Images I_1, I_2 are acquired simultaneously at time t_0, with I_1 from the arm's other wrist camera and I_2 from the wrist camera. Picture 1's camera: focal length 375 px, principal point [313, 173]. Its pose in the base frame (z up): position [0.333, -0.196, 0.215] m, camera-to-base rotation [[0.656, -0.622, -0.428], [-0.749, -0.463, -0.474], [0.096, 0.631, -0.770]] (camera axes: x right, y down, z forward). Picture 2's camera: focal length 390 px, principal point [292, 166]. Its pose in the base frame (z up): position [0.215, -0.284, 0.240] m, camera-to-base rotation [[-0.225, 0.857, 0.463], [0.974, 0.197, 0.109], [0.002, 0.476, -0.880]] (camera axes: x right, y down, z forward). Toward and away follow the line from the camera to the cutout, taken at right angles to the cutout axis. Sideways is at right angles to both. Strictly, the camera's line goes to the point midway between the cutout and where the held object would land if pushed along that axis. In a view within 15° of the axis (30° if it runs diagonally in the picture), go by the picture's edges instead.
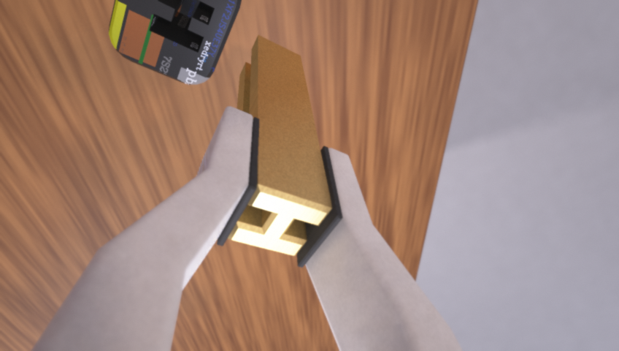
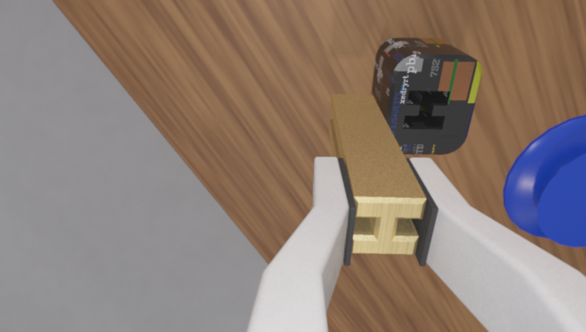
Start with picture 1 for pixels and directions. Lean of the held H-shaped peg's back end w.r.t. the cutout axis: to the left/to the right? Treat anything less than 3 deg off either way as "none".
none

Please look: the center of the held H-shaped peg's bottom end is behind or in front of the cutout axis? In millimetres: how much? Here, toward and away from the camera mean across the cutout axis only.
behind, 6 mm

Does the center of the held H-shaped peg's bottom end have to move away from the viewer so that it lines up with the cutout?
no

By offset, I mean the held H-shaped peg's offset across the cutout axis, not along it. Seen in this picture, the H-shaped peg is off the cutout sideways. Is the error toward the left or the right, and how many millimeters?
Toward the right, 40 mm

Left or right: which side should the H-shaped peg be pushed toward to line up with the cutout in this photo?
left

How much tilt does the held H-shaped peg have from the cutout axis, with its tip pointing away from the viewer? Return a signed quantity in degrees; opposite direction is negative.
-1

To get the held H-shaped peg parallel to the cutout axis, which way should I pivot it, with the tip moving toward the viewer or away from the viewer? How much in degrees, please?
away, 1 deg

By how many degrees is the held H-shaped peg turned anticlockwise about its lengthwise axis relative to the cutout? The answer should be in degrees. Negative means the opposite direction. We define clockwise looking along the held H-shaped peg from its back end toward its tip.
0

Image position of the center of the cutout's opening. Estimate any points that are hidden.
[181, 19]

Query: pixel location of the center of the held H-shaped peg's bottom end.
[269, 64]

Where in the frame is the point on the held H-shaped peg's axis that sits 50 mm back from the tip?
[273, 124]

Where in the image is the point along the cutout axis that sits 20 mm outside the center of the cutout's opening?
[172, 36]

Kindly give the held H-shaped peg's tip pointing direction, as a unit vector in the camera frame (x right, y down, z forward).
[-0.11, -0.64, 0.76]

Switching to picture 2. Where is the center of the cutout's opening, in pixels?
[426, 110]

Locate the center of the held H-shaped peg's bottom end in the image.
[349, 113]

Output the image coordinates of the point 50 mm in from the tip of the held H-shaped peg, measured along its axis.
[363, 156]

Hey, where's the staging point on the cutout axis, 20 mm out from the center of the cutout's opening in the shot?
[438, 125]

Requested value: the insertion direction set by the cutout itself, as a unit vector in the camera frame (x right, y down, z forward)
[0.00, -0.48, 0.88]

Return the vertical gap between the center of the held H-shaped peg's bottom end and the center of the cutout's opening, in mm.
4 mm

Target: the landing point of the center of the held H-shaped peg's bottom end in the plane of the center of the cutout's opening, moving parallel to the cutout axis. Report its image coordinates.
[348, 110]

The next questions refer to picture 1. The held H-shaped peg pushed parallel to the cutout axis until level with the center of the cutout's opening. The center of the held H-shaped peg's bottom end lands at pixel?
[269, 60]

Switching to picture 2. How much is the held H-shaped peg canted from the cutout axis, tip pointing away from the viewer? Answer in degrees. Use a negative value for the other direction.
1

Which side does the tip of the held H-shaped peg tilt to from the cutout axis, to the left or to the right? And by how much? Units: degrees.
right, 1 deg

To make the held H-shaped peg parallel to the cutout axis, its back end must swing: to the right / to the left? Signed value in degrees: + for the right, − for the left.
1
